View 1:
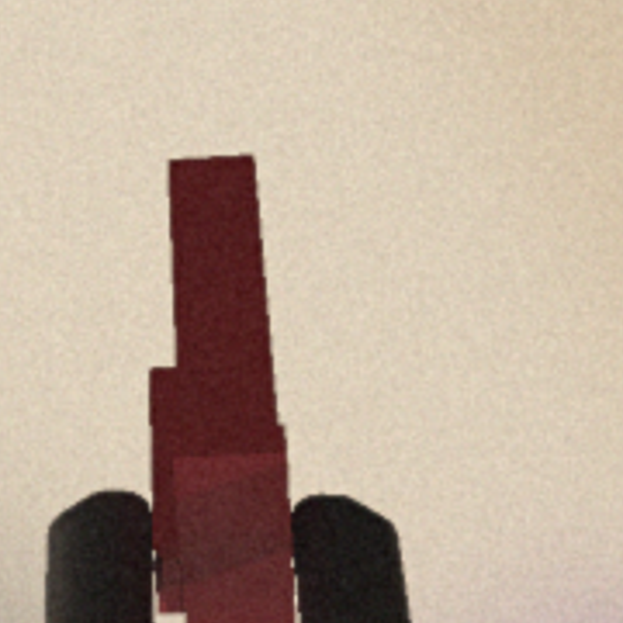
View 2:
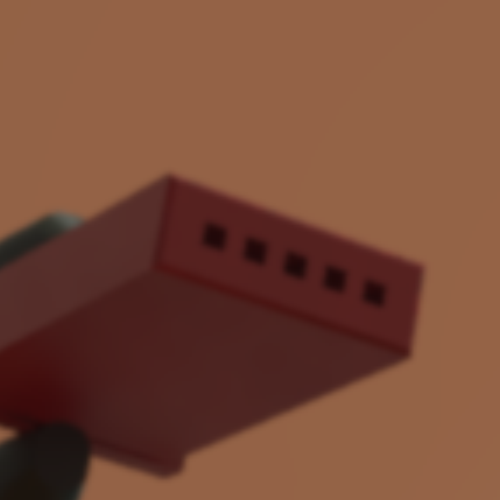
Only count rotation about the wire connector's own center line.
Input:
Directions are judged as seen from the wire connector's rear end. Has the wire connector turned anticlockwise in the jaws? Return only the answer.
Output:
yes
